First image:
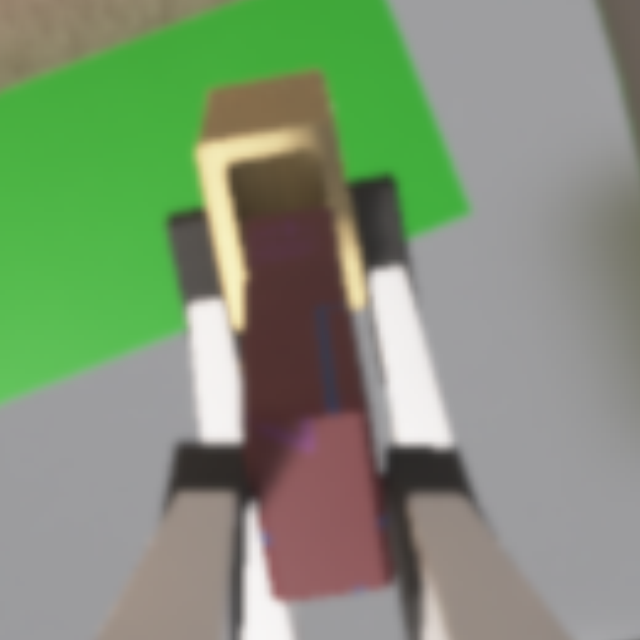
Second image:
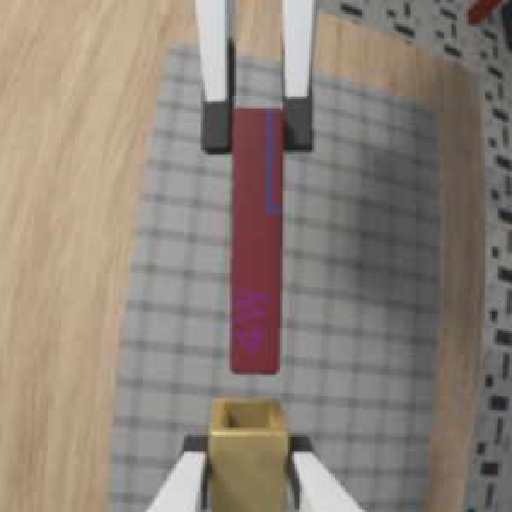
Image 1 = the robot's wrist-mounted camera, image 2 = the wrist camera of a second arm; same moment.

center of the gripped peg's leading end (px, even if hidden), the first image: (299, 281)
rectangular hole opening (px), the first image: (283, 227)
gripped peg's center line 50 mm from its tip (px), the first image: (310, 414)
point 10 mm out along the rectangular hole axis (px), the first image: (284, 246)
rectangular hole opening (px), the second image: (247, 414)
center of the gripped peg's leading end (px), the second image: (254, 366)
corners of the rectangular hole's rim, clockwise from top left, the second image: (223, 401), (270, 401), (276, 428), (221, 428)
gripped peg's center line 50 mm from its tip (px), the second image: (256, 197)
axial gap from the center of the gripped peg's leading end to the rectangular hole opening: 1.67 cm
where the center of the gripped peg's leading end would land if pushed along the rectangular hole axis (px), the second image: (253, 418)
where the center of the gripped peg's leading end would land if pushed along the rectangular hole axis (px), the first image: (296, 249)
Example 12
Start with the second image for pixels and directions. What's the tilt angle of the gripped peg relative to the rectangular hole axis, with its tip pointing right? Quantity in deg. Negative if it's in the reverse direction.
0
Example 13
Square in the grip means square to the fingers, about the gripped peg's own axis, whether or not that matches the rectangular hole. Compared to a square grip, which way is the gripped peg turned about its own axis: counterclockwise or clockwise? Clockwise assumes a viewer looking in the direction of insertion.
counterclockwise
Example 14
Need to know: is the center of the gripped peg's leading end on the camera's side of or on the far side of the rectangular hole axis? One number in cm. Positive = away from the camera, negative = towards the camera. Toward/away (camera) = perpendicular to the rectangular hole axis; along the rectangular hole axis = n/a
-0.40
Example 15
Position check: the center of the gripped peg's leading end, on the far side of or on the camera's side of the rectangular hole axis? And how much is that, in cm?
camera's side, 0.40 cm
